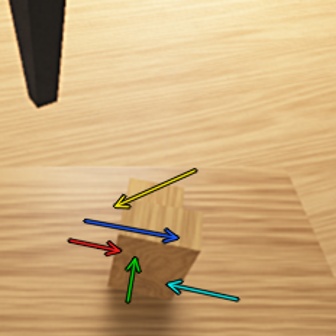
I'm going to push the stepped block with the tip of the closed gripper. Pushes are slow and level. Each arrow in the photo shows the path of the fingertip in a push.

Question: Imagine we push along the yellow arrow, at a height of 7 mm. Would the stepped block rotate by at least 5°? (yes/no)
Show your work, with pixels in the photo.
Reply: The push goes from (195, 170) to (115, 206).
In the photo, it goes mostly left.
The center of mass is at (150, 243). Projected to the push's height, it's at (145, 258).
The push's line passes above the center of mass.
Pushing left, above the center of mass, turns it counterclockwise.
Answer: yes
